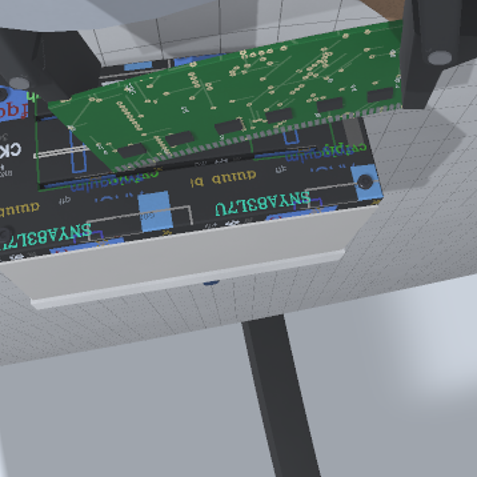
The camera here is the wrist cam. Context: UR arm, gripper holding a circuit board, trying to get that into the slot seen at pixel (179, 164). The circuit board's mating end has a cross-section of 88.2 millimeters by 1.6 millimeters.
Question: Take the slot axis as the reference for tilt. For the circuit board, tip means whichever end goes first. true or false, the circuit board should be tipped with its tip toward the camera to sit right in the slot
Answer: true

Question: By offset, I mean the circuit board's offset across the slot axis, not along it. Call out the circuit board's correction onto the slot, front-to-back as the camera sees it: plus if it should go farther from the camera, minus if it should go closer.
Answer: -5 mm

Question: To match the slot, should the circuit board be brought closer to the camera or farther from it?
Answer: Closer

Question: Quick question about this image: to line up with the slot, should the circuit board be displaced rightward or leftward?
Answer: It should be displaced leftward.

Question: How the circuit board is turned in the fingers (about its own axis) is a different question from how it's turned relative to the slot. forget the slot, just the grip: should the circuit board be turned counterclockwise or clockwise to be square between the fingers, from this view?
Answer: clockwise

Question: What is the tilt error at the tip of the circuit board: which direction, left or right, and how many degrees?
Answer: Right, 14.7°

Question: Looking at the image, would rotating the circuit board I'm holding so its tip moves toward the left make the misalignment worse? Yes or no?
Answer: No
